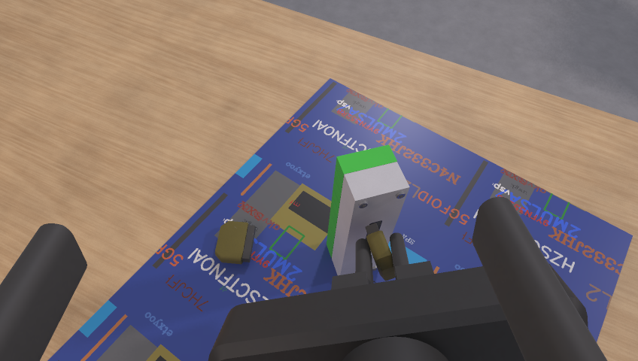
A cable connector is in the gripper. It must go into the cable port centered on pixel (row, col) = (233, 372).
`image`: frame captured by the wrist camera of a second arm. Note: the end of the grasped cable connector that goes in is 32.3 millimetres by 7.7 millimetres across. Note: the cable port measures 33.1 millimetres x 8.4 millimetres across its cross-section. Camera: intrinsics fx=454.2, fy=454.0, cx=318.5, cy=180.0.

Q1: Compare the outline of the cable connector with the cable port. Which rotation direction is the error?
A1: Counterclockwise
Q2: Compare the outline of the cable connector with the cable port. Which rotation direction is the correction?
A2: Clockwise
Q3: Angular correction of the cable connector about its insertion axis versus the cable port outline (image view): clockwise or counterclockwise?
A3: clockwise
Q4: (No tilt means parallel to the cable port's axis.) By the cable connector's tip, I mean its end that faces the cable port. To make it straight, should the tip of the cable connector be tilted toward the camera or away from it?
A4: The tip should be tilted 2° away from the camera.
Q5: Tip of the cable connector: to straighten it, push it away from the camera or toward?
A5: Away
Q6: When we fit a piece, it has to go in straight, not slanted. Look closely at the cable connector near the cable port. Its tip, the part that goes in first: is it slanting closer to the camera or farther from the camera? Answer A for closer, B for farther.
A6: A
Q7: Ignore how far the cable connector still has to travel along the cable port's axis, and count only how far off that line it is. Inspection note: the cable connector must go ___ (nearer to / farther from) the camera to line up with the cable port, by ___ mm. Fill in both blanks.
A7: Farther from, 20.2 mm
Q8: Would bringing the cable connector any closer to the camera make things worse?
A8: Yes
